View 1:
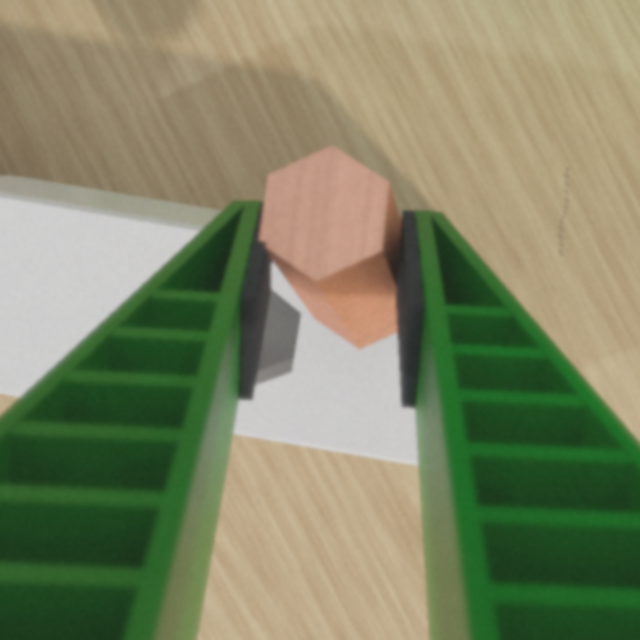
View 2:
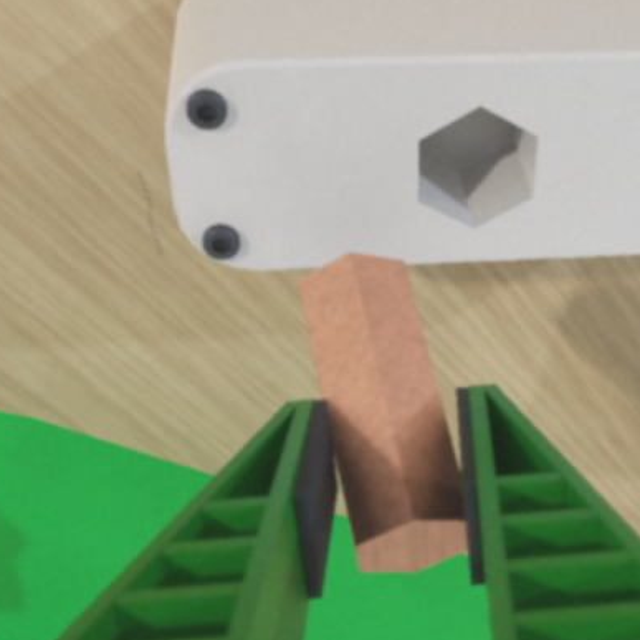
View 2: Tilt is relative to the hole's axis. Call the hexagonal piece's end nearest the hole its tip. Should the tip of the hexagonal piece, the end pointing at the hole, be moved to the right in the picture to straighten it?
Yes
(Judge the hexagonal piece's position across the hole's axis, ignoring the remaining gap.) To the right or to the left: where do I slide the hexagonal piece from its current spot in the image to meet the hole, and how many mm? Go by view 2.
To the right, 18.2 mm
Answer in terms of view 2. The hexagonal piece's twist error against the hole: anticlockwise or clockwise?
The twist error is anticlockwise.
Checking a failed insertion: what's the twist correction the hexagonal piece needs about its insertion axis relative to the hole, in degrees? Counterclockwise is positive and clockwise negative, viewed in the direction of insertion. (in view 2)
-5°
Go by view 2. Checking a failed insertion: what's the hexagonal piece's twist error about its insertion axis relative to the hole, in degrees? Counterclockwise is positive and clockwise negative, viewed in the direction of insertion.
5°
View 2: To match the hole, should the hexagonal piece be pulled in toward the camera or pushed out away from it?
Pulled in
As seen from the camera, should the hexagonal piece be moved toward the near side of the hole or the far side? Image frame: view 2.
near
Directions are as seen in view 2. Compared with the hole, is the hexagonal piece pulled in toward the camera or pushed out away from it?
Pushed out
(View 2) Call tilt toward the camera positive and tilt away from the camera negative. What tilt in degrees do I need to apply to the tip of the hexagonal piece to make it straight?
-22°
